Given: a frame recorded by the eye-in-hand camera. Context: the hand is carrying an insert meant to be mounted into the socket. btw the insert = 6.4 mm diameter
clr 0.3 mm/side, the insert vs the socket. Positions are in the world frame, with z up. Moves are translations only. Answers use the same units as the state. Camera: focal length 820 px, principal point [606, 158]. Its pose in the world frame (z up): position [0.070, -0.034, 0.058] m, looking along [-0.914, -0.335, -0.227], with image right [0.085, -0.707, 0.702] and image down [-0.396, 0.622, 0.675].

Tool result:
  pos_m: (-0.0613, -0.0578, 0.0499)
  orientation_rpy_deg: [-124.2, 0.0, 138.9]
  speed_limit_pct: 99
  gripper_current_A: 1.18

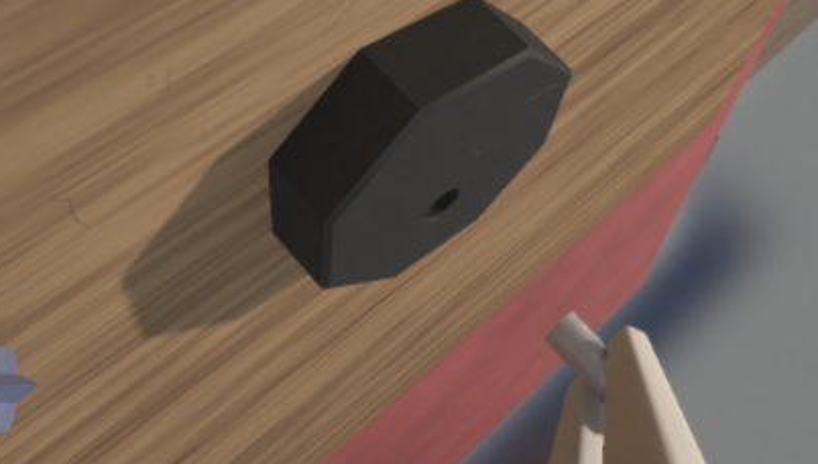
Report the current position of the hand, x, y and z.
(-0.0613, -0.0578, 0.0499)

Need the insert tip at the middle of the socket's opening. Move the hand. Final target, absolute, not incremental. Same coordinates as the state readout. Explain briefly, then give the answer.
Now at (-0.0613, -0.0578, 0.0499)
Move by (0.0001, 0.0001, -0.0278)
x: -0.0613 + 0.0001 = -0.0612
y: -0.0578 + 0.0001 = -0.0577
z: 0.0499 - 0.0278 = 0.0221
Final answer: (-0.0612, -0.0577, 0.0221)
